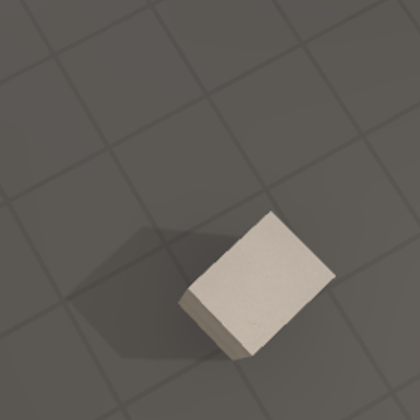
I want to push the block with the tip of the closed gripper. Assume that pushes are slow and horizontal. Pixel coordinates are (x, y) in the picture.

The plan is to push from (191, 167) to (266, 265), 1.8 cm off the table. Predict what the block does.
It slides, and turns clockwise by about 50° (seen from above).
